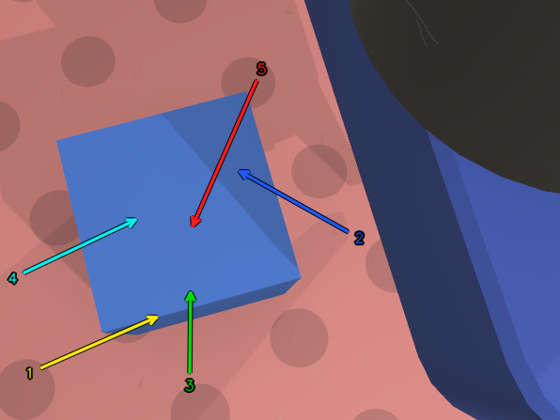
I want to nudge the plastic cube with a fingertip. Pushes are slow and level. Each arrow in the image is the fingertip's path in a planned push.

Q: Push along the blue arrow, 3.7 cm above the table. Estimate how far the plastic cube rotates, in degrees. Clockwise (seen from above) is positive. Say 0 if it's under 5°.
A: -16
